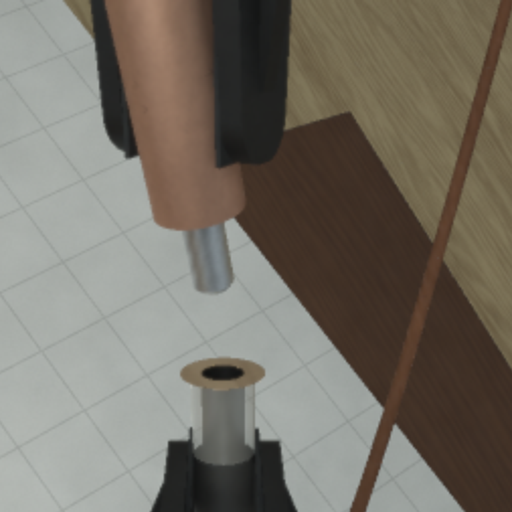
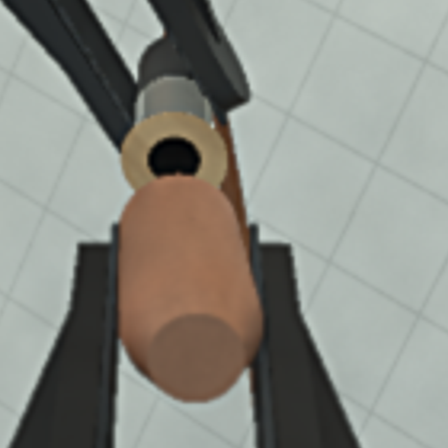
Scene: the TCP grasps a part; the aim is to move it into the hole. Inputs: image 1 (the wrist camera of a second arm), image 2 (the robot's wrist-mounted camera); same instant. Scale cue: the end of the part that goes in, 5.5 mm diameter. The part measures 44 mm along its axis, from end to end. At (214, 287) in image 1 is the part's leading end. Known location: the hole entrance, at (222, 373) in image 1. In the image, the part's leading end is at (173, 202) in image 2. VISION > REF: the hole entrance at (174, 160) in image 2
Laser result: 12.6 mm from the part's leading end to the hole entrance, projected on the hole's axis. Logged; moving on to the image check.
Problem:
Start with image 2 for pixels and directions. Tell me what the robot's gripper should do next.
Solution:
Swing the part's rear end 2° left and 13° farther from the camera, pivoting on its leading end. Move the part 0.18 cm farther from the camera. Then push it straight in.
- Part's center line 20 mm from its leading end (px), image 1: (185, 138)
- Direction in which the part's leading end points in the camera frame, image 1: [0.15, 0.78, 0.61]
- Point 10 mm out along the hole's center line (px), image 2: (173, 205)
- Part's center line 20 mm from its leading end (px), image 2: (182, 262)
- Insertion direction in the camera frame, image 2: [-0.05, -0.55, 0.83]
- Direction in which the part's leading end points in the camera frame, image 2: [-0.11, -0.35, 0.93]
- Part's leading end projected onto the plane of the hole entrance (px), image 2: (173, 145)
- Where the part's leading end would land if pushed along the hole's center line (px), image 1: (216, 377)
